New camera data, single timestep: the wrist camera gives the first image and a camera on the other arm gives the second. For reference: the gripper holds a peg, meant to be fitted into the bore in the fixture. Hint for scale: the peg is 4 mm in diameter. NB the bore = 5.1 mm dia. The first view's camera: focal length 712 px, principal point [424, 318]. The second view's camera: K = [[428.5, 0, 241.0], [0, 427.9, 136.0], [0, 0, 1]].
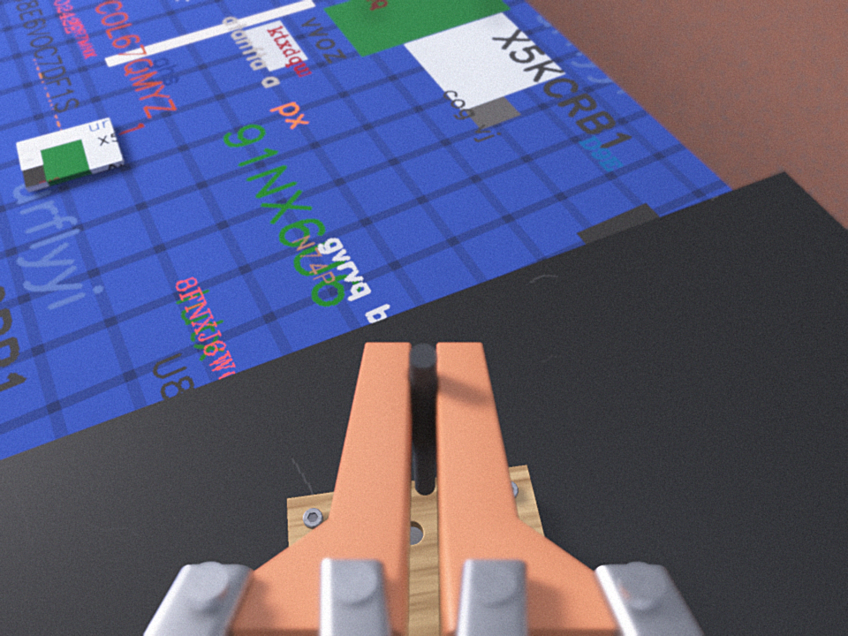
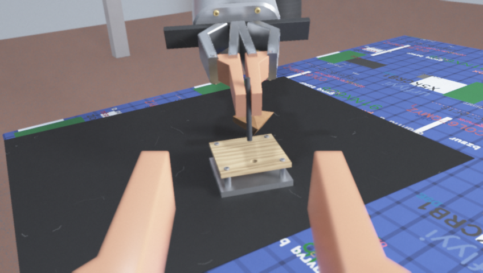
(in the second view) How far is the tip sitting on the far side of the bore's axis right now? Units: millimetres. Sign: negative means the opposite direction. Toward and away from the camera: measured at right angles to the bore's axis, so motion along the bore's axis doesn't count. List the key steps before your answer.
The second view: tip at [249, 140], bore at [253, 161]
The first view: tip at [425, 485], bore at [411, 532]
Let g be the gap along the axis, d the offset away from the second view's camera, and s the offset to the right in the second view
s ≈ -2.5 mm
In the second view it looks 15.4 mm out along the axis: 0.88 g + 0.48 d = 15.4
In the first view it looks 8.6 mm out along the axis: 0.31 g - 0.94 d + 0.12 s = 8.6
Solving: g = 19.2 mm, d = -3.1 mm
Answer: -3.1
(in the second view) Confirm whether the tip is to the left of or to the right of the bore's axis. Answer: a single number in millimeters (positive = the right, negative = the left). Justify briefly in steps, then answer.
Tip at [249, 140], bore at [253, 161]
Gap along the axis ≈ 19.3 mm
Pushed straight in, it lands at [250, 163]
Its miss has a component of 3.3 px to the left
Scale that way ≈ 1.32 px/mm
Offset = 3.3 / 1.32 = 2.5 mm
Answer: -2.5
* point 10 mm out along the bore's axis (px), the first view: [411, 516]
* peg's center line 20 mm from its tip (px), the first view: [424, 441]
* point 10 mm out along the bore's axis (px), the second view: [253, 149]
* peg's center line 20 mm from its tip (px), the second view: [248, 115]
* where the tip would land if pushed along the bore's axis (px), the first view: [424, 519]
